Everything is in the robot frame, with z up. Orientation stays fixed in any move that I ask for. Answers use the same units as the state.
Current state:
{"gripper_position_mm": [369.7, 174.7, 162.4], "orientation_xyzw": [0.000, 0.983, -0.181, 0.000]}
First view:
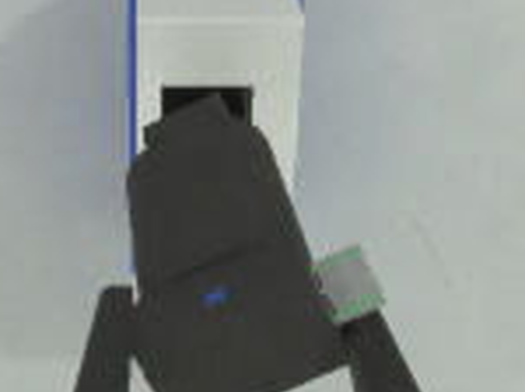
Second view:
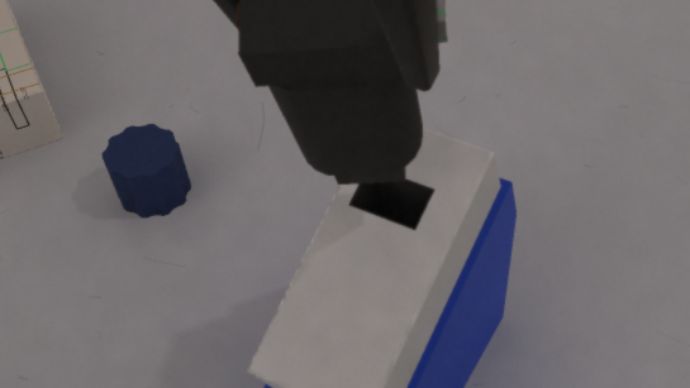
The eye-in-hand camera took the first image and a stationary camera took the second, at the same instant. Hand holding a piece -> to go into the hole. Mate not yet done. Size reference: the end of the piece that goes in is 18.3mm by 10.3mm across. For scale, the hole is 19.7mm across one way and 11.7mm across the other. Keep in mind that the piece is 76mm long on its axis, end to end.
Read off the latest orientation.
[0.000, 0.983, -0.181, 0.000]

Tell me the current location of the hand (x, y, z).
[369.7, 174.7, 162.4]
